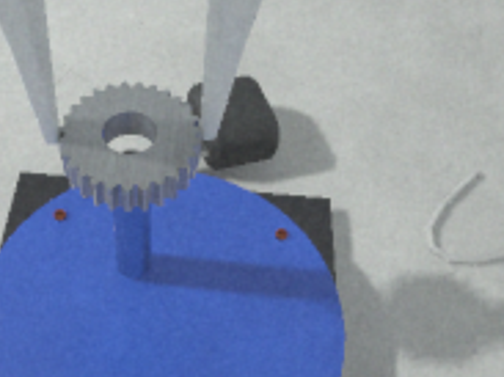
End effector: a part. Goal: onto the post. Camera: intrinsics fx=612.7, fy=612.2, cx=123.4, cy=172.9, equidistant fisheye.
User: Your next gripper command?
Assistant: It's lined up and straight, so slide it straight on.
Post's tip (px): (130, 161)
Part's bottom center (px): (130, 154)
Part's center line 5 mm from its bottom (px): (130, 142)
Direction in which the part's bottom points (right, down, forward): [0.03, 0.60, 0.80]
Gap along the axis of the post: 2.6 mm
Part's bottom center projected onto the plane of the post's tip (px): (130, 161)
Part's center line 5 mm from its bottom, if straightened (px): (130, 142)
